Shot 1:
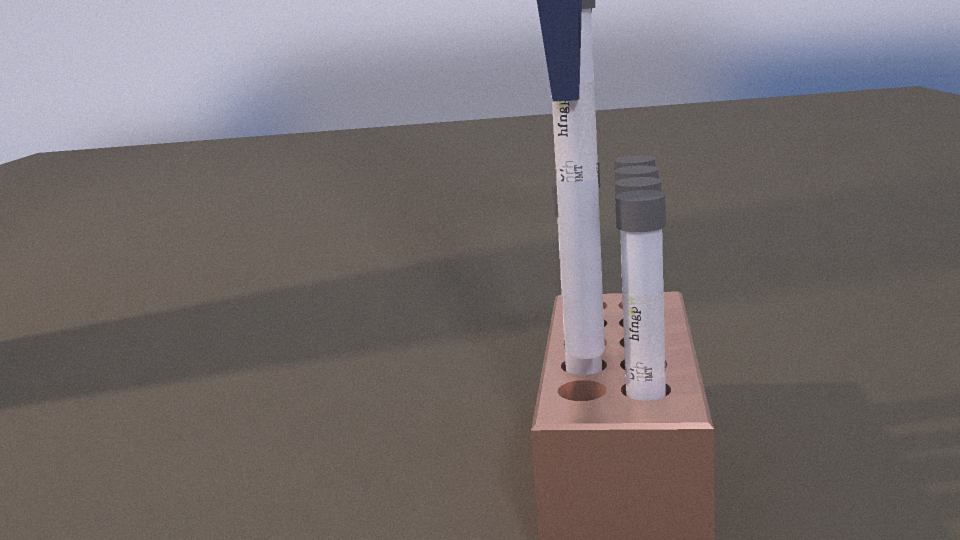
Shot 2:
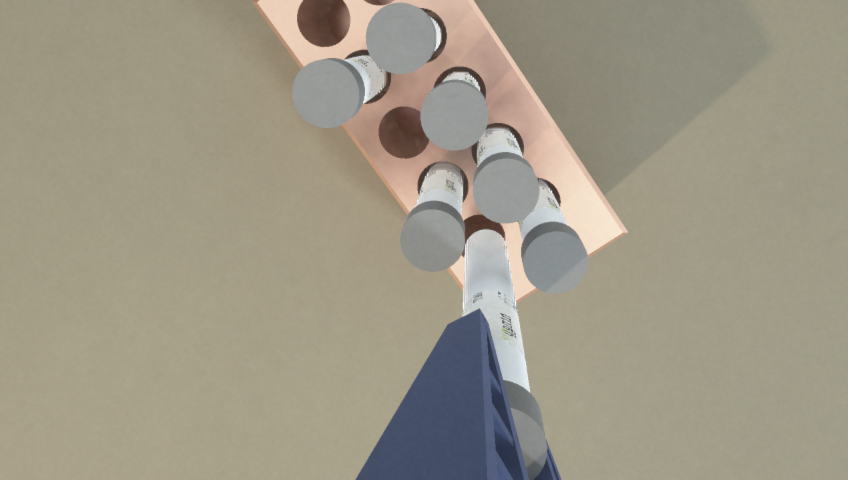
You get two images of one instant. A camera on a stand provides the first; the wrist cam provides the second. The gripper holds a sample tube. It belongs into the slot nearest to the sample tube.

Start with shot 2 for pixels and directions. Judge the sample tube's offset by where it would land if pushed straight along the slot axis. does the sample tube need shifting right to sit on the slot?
no
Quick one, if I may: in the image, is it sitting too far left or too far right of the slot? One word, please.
right
